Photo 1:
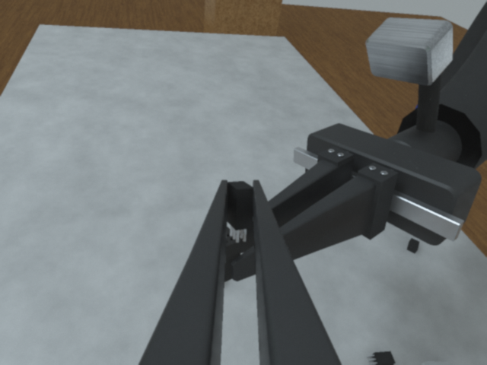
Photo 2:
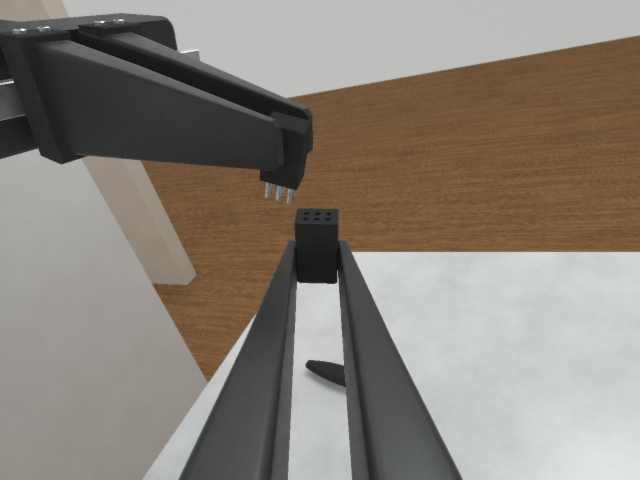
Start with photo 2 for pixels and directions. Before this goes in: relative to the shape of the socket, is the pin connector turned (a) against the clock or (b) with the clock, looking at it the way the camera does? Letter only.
b
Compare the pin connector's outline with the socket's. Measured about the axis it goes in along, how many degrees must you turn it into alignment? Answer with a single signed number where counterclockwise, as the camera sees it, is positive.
+10 degrees
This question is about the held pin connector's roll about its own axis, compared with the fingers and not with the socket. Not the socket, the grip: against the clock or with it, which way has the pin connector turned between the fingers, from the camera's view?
against
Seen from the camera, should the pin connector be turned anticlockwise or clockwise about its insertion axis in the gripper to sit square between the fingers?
Clockwise
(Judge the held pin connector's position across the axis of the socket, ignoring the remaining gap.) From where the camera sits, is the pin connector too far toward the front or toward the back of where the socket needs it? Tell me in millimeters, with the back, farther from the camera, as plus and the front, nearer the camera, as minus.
+1.4 mm
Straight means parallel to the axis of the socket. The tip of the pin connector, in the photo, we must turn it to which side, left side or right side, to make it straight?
right
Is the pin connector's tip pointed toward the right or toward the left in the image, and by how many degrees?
Toward the left, 9°
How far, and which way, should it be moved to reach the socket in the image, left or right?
11.5 mm right
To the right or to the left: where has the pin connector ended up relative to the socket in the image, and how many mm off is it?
To the left, 11.5 mm
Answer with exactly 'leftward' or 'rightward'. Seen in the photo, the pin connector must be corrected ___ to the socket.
rightward
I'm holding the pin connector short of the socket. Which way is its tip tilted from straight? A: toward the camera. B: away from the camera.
B
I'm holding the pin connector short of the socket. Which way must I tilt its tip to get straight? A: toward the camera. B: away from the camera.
A
